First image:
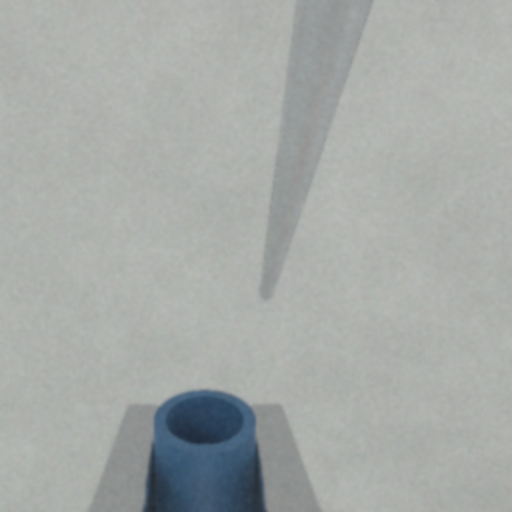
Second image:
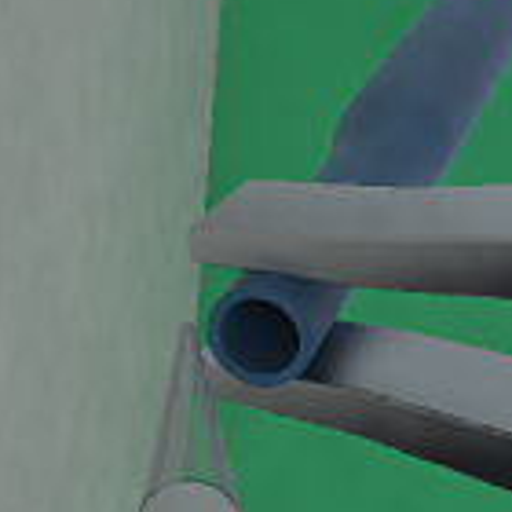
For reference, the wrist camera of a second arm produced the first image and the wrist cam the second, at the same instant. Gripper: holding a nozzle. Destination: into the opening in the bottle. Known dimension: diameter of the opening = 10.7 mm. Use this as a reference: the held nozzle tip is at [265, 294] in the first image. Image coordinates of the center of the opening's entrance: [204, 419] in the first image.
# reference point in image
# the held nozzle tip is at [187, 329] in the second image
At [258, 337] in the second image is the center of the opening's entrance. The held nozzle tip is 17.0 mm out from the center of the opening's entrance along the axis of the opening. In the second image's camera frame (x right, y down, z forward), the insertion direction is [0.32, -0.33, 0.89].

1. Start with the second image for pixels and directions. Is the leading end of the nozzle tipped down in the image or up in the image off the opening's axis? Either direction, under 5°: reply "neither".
down
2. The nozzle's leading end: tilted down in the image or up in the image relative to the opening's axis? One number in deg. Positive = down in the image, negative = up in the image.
7
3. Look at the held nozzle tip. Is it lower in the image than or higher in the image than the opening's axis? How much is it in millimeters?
8 mm higher
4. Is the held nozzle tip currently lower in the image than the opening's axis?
no
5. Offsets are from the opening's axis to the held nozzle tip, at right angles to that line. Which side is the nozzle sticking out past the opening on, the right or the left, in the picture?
left
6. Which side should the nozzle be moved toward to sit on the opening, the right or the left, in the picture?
right
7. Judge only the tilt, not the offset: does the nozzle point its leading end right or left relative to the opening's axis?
left
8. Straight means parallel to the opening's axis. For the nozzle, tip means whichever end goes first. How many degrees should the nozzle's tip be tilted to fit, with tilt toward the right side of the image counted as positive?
18°
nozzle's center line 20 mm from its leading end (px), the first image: [293, 175]
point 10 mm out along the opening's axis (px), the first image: [204, 355]
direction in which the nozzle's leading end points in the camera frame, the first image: [-0.11, 0.79, 0.60]
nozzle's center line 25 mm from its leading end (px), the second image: [188, 405]
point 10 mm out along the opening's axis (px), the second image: [235, 370]
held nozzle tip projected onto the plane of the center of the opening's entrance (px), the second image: [230, 274]
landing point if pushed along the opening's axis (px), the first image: [262, 403]
